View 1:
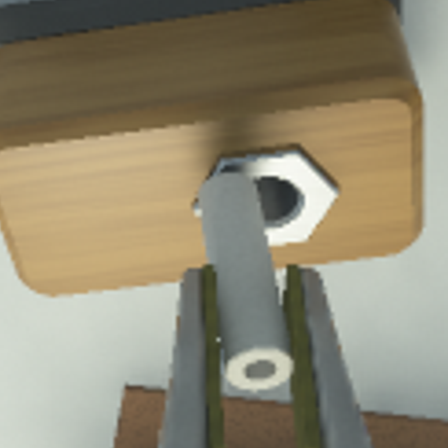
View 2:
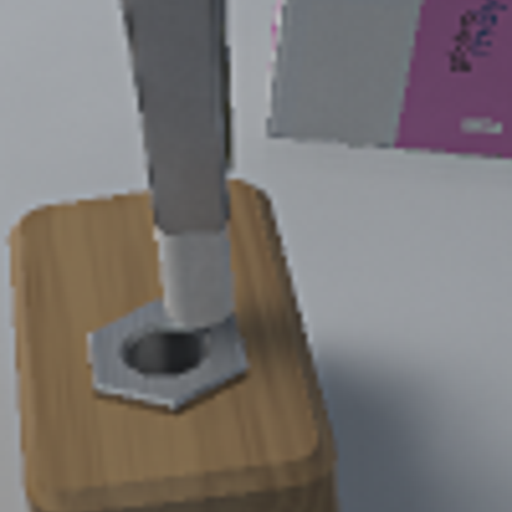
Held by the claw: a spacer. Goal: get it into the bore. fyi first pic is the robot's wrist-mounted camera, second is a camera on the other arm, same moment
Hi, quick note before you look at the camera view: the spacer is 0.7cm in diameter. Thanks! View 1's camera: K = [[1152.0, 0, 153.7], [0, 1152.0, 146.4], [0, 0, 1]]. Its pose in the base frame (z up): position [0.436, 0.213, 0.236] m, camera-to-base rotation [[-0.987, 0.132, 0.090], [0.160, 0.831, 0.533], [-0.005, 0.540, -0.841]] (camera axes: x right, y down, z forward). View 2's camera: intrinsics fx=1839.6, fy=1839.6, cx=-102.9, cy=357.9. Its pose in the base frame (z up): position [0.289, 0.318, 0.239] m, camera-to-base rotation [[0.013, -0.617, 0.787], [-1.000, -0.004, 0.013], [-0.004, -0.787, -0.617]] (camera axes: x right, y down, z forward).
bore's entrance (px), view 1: (266, 204)
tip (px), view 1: (227, 194)
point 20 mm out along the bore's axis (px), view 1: (284, 339)
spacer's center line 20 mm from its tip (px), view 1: (252, 331)
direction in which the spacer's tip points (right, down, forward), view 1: [-0.08, -0.67, 0.74]
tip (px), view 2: (199, 305)
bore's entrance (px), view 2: (165, 348)
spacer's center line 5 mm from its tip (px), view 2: (195, 267)
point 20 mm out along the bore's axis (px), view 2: (145, 183)
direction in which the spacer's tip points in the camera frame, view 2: [0.18, 0.74, 0.65]
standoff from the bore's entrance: 1.6 mm
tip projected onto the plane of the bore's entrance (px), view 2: (200, 317)
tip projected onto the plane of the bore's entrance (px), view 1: (226, 184)

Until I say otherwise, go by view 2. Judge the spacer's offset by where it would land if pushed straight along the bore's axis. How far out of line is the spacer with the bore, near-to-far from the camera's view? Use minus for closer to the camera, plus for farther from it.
+4.4 mm

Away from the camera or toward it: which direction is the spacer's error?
Away from the camera.

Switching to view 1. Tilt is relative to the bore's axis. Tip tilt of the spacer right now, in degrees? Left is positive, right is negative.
+3.5°

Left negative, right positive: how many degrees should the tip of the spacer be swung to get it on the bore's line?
3.5°

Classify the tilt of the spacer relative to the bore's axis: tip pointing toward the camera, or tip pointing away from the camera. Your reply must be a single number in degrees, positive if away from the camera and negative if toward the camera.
0.2
